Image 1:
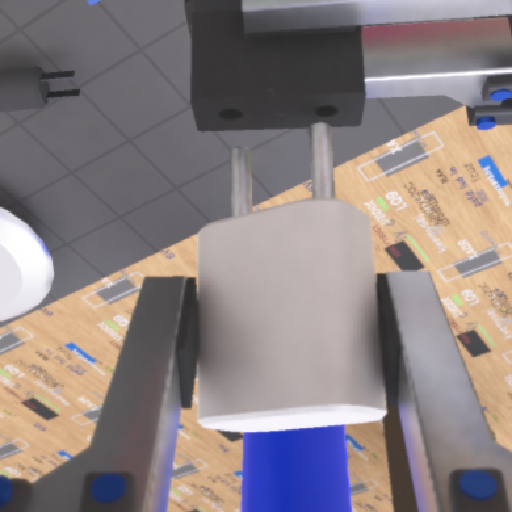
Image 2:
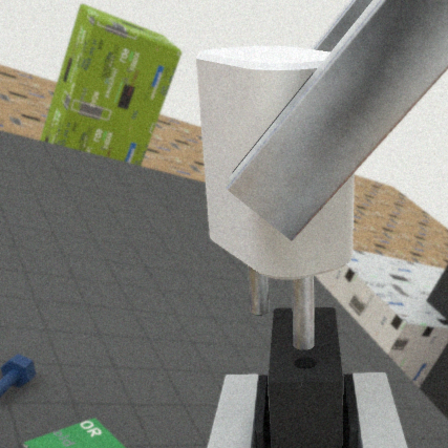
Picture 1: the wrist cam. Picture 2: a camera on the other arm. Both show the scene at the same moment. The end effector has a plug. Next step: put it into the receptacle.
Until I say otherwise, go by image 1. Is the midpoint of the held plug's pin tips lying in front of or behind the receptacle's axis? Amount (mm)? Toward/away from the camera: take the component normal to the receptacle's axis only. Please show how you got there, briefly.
Image 1: tip at (278, 138), receptacle at (278, 113)
Image 2: tip at (280, 328), receptacle at (304, 341)
Let g be the gap along the axis, d the offset away from image 1's camera, and s the offset to the right in image 1
s ≈ 0.0 mm
In image 1 it looks 5.1 mm out along the axis: 0.89 g + 0.45 d = 5.1
In image 2 it looks -5.2 mm across the axis (right is positive): -1.0 d = -5.2
Solving: g = 3.1 mm, d = 5.2 mm
Final answer: Behind, 5.2 mm
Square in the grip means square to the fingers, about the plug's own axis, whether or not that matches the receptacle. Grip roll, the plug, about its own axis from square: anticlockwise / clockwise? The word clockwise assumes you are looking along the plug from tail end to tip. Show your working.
Across its tip, its midline runs from (232, 152) to (328, 122)
Square in the fingers, that would run from (222, 140) to (336, 135)
So it's rolled about 32° anticlockwise
Final answer: Anticlockwise
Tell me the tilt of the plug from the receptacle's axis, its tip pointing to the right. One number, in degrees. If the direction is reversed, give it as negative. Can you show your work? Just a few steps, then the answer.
Tip at (278, 138)
50 mm back along its center line: (289, 387)
If it were straight, that would be at (286, 388)
The difference has a component of 2.8 px to the right
At about 5.53 px/mm, that's 2.8 / 5.53 = 0.5 mm
Its tail end leans asin(0.5 / 50) = 1° that way, so its tip points to the left
Final answer: -1
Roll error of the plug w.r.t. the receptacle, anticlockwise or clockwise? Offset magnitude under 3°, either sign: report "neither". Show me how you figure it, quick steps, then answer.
Across its tip, its midline runs from (232, 152) to (328, 122)
Matched to the receptacle, that would run from (222, 140) to (336, 135)
So it's rolled about 32° anticlockwise
Final answer: Anticlockwise
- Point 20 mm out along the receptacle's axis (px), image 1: (281, 207)
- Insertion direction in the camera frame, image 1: [-0.01, -0.93, 0.37]
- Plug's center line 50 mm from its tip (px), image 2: (273, 88)
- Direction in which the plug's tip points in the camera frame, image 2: [0.02, 0.90, 0.44]
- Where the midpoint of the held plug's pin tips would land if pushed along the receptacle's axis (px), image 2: (281, 341)
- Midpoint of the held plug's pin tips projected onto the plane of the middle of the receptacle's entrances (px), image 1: (278, 124)
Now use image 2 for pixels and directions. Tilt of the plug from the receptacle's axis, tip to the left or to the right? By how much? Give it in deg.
0°
